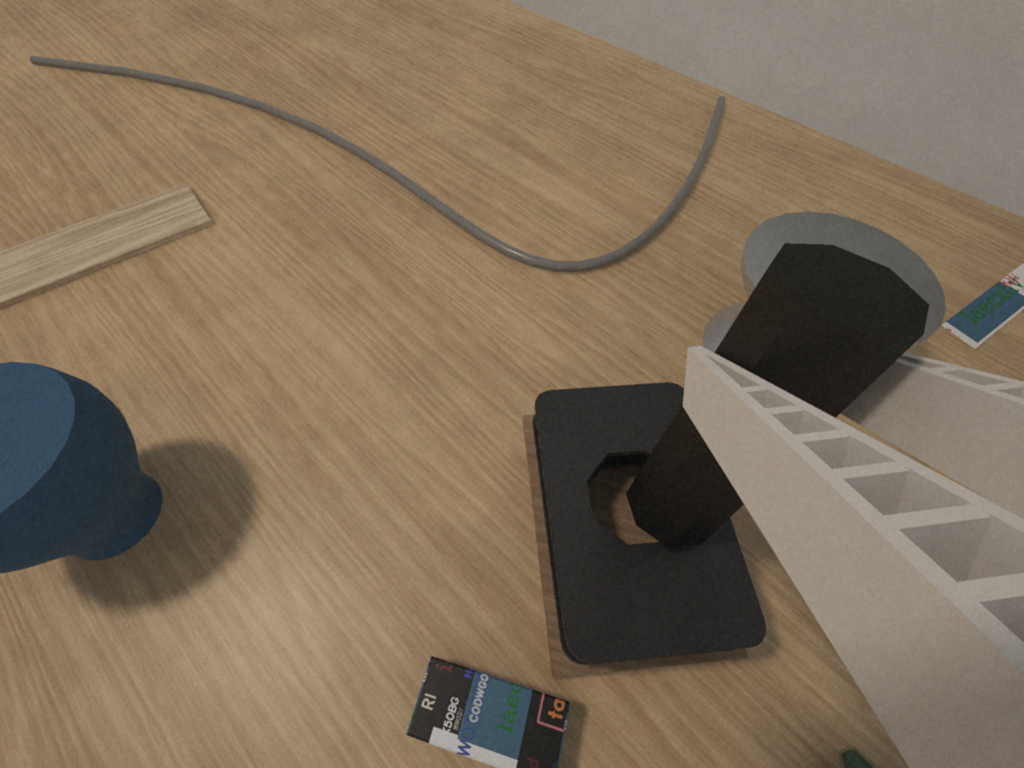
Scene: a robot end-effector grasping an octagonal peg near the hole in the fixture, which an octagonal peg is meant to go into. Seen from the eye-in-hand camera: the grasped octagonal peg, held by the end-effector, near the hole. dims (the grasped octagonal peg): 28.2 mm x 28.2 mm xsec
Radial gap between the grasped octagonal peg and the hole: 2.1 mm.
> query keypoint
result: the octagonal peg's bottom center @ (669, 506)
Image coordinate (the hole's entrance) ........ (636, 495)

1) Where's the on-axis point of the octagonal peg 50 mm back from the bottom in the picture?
(739, 418)
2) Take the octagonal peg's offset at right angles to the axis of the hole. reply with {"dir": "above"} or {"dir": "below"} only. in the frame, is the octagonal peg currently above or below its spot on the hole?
{"dir": "below"}
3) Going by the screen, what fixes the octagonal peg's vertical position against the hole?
Bring it higher
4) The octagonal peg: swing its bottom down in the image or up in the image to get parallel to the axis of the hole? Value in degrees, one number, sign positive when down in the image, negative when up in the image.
-9
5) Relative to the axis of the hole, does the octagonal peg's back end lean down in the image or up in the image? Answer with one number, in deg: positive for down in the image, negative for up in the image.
-9
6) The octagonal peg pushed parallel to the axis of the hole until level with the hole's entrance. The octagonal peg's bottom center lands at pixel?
(666, 508)
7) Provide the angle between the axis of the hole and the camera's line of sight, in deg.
25°
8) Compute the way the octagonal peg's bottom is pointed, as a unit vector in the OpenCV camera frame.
[-0.11, 0.65, 0.75]
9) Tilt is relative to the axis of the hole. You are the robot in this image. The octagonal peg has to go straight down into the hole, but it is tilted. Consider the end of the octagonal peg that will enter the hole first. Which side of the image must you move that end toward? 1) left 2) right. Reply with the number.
2
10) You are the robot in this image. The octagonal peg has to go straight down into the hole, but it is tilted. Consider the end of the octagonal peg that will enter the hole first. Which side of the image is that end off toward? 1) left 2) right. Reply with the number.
1
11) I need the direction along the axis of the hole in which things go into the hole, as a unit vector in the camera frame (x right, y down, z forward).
[-0.01, 0.53, 0.85]
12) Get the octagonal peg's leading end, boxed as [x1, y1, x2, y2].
[627, 469, 711, 547]
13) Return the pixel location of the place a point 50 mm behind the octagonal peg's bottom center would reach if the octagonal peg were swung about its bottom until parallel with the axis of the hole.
(729, 444)
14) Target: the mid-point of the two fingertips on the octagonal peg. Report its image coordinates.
(755, 370)
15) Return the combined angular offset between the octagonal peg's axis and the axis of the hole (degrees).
11°
